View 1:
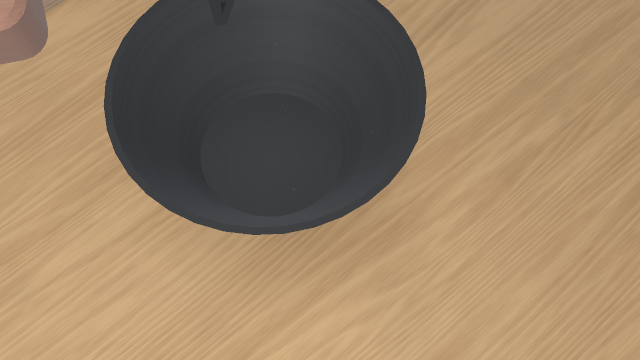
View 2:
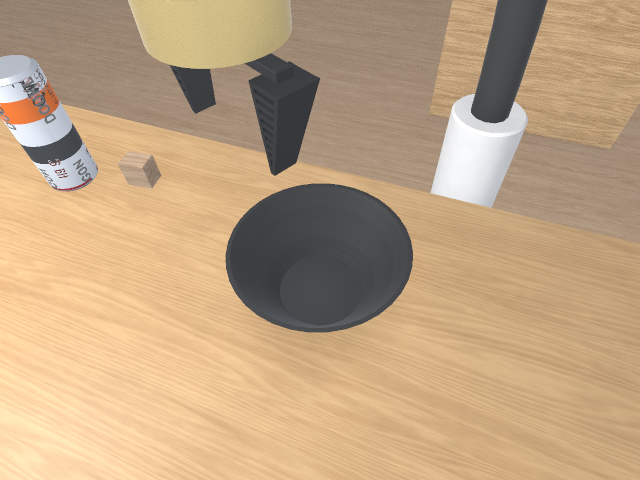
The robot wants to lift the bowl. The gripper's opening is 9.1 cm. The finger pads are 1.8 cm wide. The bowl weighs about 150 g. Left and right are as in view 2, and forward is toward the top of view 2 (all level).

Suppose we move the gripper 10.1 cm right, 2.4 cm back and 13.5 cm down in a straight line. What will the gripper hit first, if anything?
The bowl
